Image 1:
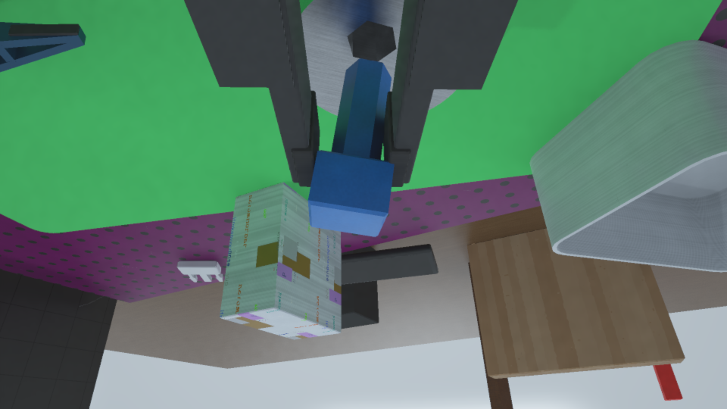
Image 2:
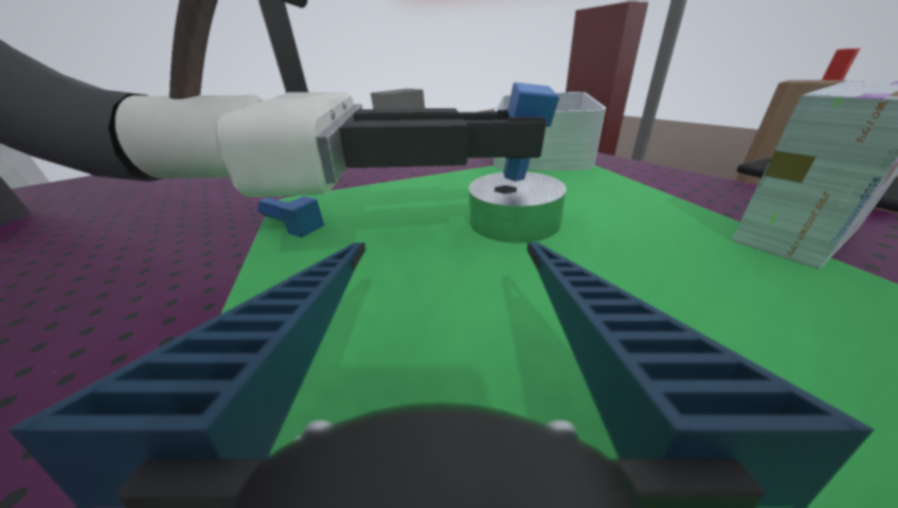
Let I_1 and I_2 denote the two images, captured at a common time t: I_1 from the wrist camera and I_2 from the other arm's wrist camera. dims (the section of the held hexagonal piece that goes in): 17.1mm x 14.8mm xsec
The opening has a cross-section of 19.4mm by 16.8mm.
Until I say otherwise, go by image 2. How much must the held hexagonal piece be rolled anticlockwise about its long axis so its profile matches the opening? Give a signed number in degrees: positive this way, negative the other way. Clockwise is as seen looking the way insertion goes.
-12
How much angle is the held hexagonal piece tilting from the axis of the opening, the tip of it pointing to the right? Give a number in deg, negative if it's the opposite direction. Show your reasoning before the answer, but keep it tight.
Tip at x=513, y=177
50 mm back along its center line: x=531, y=104
If it were straight, that would be at x=517, y=101
The difference has a component of 14.3 px to the right
At about 1.61 px/mm, that's 14.3 / 1.61 = 8.9 mm
Its rear end leans asin(8.9 / 50) = 10° that way, so its tip points to the left
=> -10
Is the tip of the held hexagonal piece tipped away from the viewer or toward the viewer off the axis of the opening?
away
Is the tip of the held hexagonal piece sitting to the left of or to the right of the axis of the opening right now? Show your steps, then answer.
Tip at x=513, y=177, opening at x=505, y=189
Gap along the axis ≈ 9.5 mm
Pushed straight in, it lands at x=512, y=189
Its miss has a component of 7.2 px to the right
Scale that way ≈ 1.36 px/mm
Offset = 7.2 / 1.36 = 5.3 mm
=> right
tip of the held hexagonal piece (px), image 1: x=369, y=71
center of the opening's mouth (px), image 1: x=372, y=42
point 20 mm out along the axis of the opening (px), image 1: x=374, y=82
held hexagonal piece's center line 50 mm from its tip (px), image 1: x=349, y=196
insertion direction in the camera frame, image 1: [-0.03, -0.87, 0.48]
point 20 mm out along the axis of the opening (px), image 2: x=506, y=162
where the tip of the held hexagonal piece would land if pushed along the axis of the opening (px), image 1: x=368, y=53
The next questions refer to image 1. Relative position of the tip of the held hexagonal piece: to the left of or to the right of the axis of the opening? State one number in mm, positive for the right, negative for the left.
-1.7
